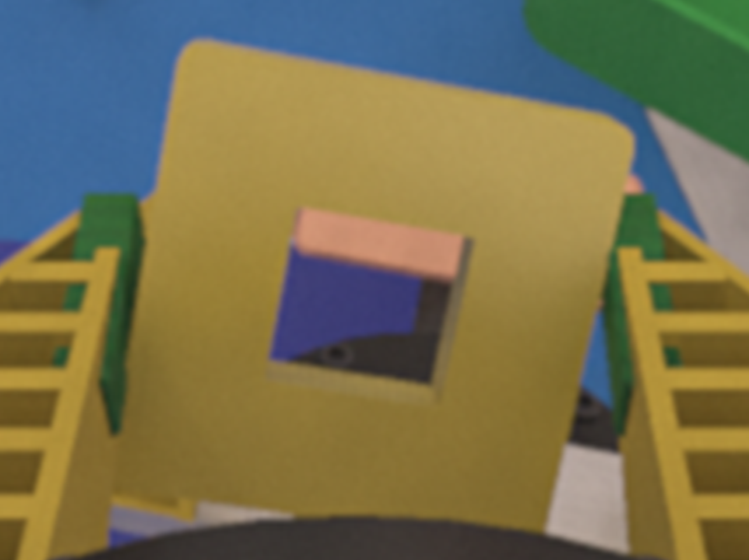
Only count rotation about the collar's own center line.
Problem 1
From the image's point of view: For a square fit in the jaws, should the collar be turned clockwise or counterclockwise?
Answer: Counterclockwise
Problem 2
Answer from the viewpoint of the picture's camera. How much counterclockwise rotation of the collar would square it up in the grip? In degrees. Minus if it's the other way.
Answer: +11
